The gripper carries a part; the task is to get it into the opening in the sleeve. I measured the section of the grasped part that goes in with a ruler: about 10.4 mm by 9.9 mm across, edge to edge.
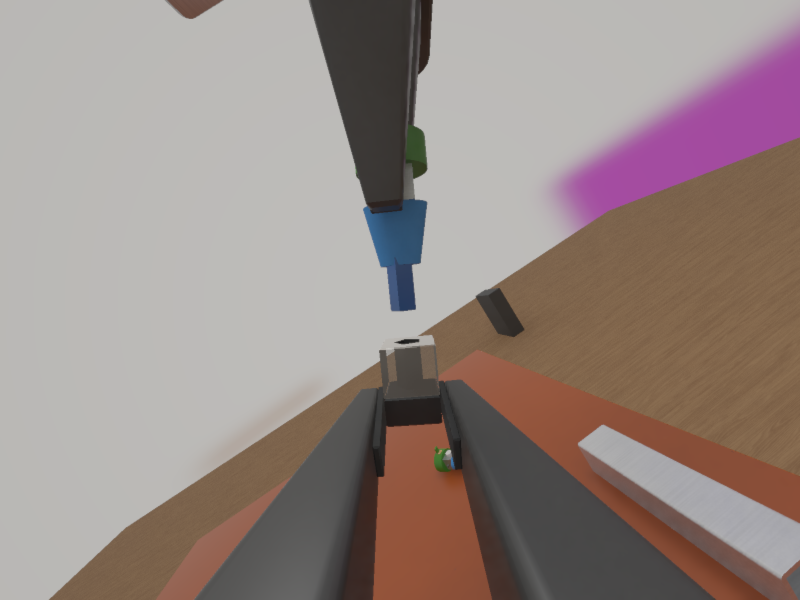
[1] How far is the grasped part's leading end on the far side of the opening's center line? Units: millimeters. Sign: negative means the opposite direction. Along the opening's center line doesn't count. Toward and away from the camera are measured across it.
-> 0.0

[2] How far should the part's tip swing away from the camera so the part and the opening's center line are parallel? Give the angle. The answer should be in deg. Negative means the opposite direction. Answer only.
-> 0
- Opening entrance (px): (407, 341)
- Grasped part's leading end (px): (404, 310)
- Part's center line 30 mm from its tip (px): (397, 232)
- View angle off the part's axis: 85 deg
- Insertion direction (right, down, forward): [0.10, 0.99, 0.05]
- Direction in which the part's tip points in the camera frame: [0.10, 0.99, 0.05]
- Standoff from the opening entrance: 12.3 mm
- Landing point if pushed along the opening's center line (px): (407, 341)
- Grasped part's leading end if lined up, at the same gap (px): (404, 310)
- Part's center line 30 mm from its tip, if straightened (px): (397, 232)
